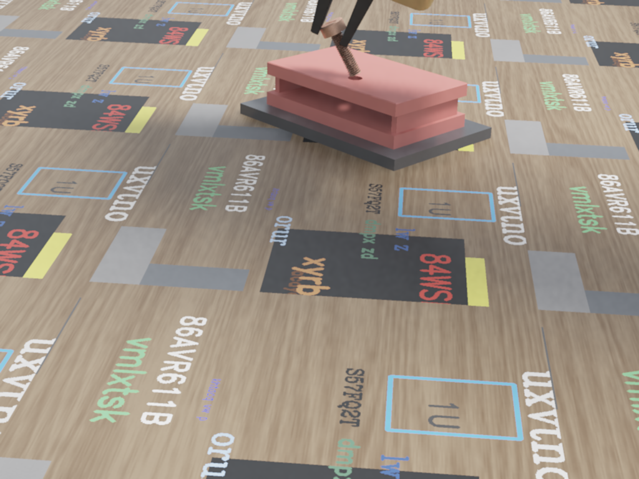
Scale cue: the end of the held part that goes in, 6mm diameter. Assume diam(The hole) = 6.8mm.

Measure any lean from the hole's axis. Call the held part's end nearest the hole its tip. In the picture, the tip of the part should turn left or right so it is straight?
left
